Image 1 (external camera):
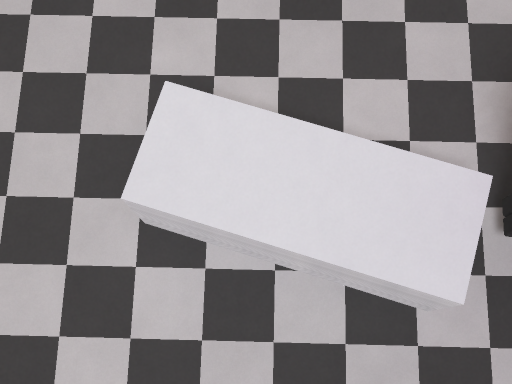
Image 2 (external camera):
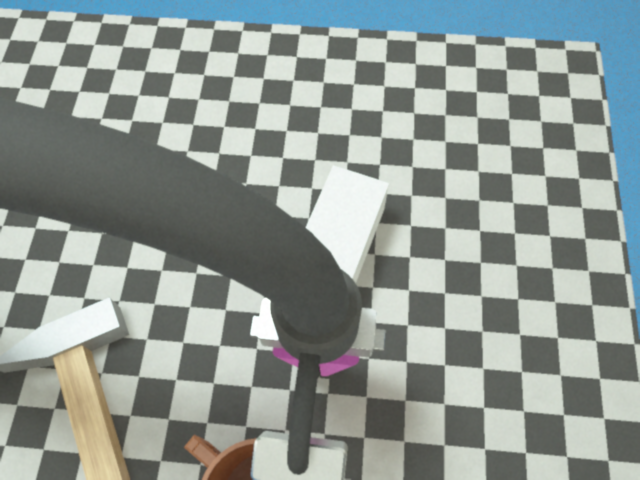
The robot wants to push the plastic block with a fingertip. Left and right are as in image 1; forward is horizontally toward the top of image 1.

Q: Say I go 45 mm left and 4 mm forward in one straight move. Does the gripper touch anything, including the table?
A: Yes.
